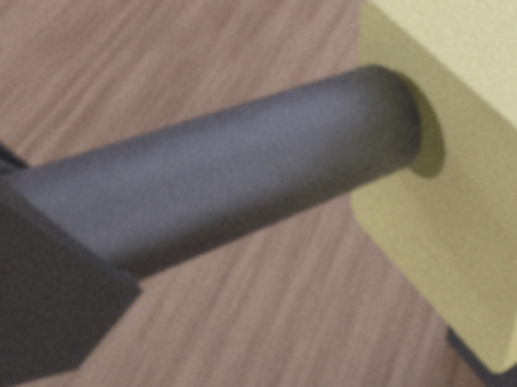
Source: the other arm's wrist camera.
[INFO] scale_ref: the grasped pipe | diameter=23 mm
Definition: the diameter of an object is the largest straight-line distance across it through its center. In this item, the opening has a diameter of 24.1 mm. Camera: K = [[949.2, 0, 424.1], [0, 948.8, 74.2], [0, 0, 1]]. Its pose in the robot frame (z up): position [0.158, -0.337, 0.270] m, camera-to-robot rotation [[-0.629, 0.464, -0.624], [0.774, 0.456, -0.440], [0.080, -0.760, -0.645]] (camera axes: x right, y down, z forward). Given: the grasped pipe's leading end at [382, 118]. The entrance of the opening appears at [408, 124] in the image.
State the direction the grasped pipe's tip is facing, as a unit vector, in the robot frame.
[-0.97, 0.12, -0.21]
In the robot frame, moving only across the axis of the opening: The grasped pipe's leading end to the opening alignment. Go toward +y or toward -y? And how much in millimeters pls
5.1 mm +y
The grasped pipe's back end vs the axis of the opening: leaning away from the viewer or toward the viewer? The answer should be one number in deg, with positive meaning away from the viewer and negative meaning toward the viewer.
-13
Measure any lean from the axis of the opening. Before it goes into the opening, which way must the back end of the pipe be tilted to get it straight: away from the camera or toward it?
The back end must be tilted 13° away from the camera.
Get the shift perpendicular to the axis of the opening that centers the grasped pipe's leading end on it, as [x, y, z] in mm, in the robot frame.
[1.2, 5.1, 0.8]
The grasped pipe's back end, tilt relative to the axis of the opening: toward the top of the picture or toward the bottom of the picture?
Up
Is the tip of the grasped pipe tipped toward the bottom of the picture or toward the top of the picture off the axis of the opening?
Down
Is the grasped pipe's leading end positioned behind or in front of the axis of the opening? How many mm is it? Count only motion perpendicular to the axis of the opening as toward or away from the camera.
3.9 mm behind
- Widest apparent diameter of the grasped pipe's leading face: 111 px
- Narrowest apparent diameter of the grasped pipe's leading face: 72 px
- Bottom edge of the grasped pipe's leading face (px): [403, 169]
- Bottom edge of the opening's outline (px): [433, 178]
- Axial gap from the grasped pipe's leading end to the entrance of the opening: 2.8 mm
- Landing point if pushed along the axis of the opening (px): [393, 113]
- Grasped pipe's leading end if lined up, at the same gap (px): [397, 129]
